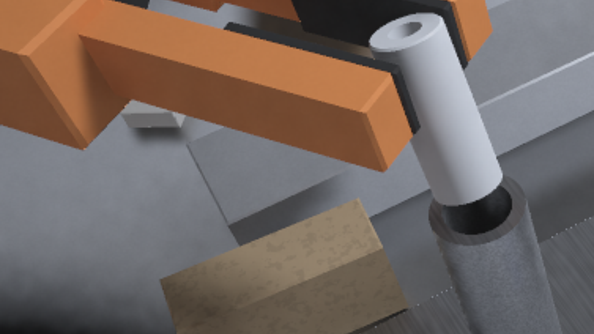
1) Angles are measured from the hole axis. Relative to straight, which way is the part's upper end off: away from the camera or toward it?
Its upper end is off away from the camera.

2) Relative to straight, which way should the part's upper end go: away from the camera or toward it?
Its upper end should go toward the camera.

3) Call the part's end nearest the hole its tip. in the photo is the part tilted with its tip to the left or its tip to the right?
right

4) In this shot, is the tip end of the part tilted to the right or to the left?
It's tilted to the right.

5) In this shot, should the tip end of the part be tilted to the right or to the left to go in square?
It should be tilted to the left.

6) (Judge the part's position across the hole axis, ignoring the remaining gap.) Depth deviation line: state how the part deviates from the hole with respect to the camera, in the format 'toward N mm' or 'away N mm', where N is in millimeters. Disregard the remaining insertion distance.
toward 4.7 mm
